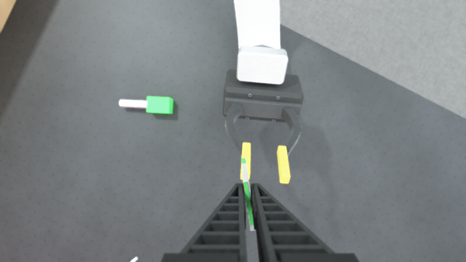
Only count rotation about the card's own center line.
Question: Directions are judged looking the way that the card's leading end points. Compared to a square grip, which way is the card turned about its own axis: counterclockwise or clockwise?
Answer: counterclockwise
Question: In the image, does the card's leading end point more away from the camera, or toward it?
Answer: away
